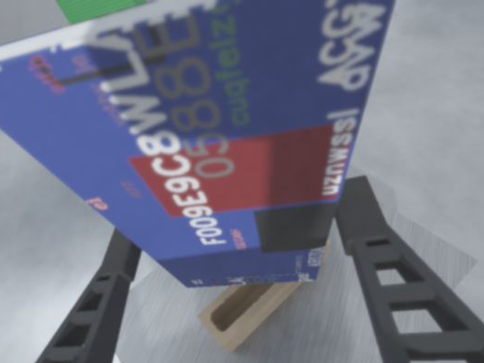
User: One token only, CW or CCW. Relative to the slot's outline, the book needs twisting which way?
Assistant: CCW
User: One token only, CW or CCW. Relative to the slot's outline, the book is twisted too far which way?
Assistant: CW
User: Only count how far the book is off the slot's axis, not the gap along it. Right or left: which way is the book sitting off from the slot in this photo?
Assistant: left
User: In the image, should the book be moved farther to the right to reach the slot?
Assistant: Yes
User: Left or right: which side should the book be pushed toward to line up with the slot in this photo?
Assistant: right
